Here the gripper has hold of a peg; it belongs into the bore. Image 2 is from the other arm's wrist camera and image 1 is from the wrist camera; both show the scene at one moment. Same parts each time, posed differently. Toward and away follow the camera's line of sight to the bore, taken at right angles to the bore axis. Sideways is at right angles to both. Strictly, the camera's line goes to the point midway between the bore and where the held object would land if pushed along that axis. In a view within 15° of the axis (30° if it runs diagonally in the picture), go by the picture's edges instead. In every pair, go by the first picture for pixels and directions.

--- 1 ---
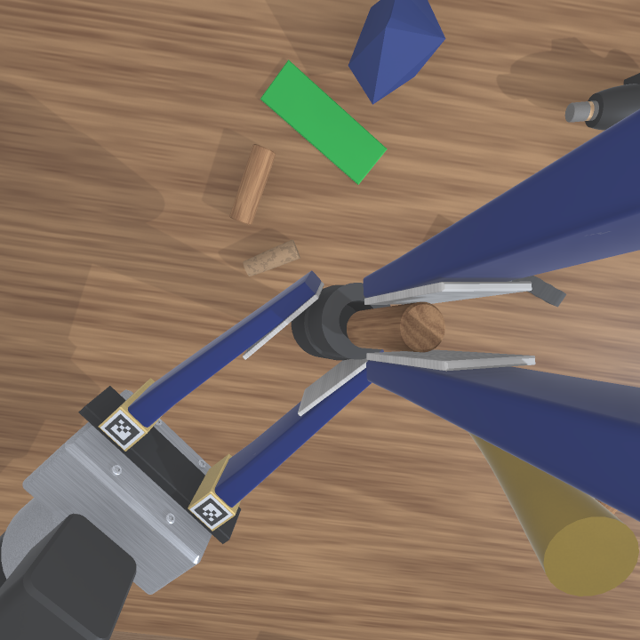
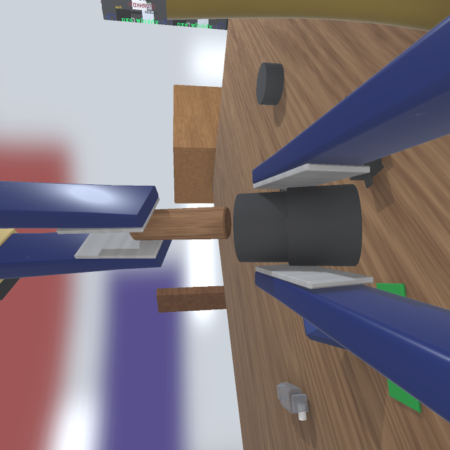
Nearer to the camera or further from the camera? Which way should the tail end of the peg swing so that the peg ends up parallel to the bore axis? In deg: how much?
0 degrees

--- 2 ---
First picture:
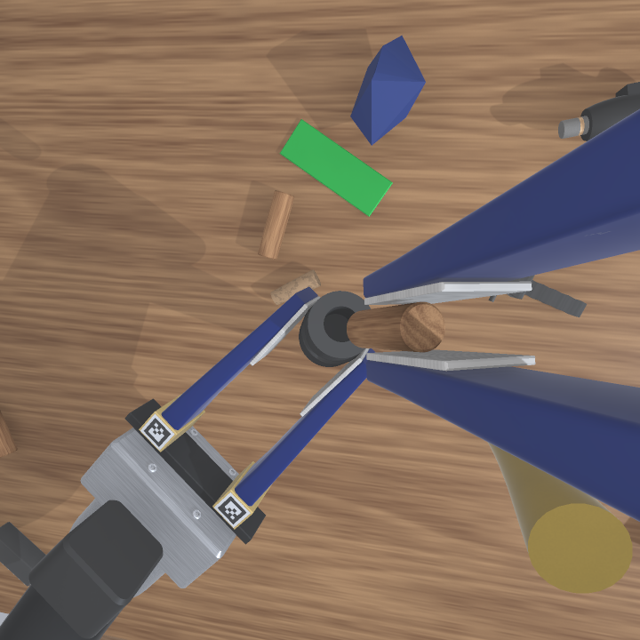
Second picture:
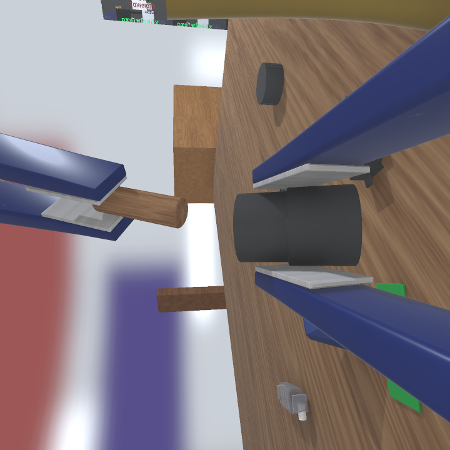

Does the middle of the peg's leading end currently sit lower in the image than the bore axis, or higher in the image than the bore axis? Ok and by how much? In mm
5.8 mm lower

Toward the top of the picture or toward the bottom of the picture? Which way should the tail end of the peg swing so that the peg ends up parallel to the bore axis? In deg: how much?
7 degrees up

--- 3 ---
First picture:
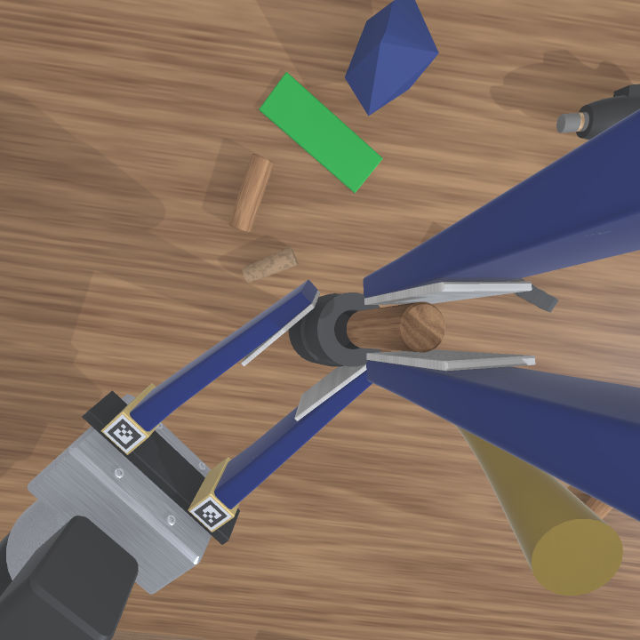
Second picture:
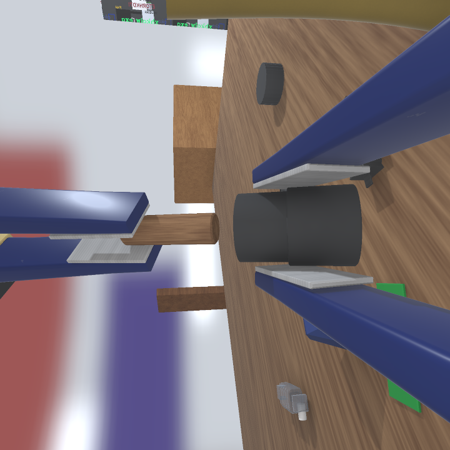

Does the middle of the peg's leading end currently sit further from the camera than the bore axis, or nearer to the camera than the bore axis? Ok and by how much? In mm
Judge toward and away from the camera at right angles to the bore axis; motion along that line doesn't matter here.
0.0 mm

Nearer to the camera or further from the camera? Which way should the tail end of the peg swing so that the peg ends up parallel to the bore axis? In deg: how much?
0 degrees

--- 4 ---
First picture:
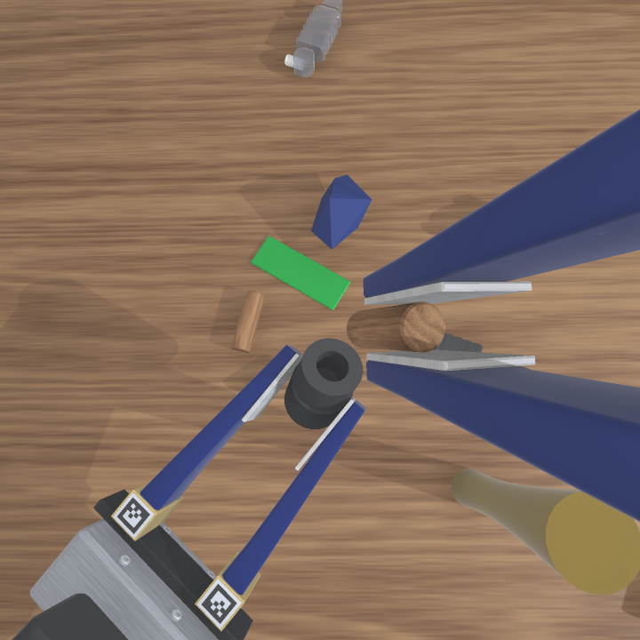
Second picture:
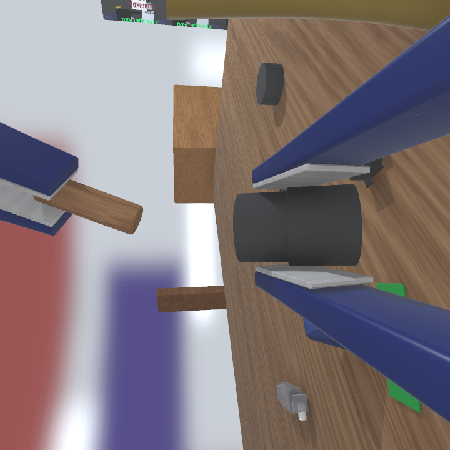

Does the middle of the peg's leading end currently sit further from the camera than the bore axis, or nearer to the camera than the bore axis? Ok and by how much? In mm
5.6 mm nearer

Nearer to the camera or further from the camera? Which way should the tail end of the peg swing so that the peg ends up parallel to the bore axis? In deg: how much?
23 degrees further
